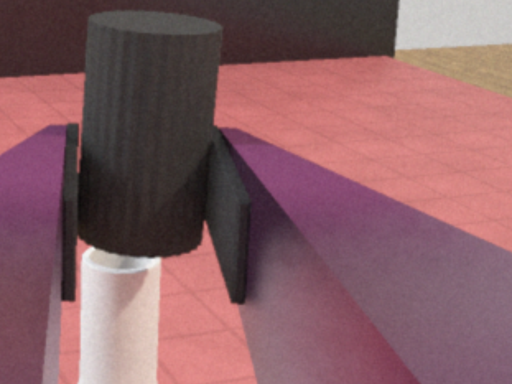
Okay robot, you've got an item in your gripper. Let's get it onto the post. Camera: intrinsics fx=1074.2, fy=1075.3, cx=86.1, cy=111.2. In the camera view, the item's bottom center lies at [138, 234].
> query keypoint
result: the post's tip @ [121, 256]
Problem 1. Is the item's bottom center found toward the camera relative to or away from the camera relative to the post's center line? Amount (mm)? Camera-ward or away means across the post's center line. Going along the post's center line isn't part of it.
12.2 mm toward

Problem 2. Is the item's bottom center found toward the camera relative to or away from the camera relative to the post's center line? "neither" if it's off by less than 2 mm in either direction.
Toward

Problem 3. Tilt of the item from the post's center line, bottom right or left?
Left

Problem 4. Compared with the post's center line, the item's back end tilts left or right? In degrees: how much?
3° right

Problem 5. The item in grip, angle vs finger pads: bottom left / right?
Left
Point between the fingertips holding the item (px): [140, 166]
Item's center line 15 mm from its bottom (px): [147, 119]
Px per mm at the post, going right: 7.2
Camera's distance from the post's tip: 15.1 cm
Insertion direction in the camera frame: [-0.02, 0.97, 0.25]
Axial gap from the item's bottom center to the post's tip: 8.0 mm
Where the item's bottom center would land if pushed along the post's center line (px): [136, 293]
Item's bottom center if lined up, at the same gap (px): [122, 201]
